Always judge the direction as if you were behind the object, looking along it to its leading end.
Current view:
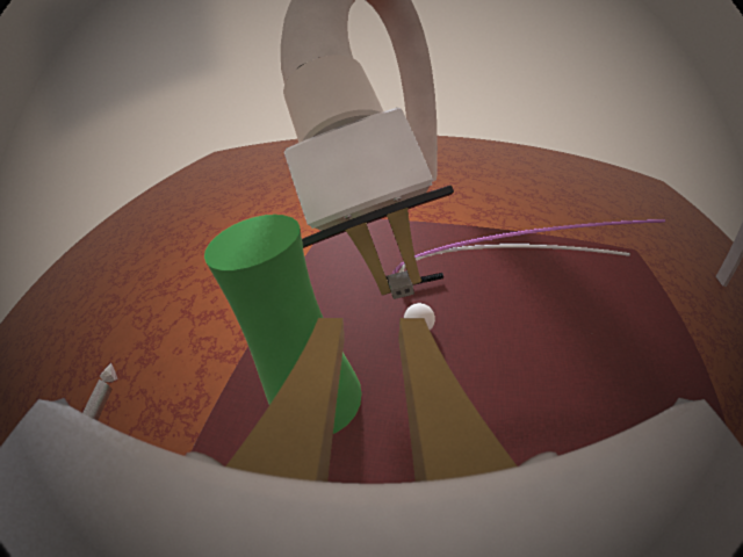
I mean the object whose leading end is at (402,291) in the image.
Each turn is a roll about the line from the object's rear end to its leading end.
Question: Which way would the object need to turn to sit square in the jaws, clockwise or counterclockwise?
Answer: clockwise
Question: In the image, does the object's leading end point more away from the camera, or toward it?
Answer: toward
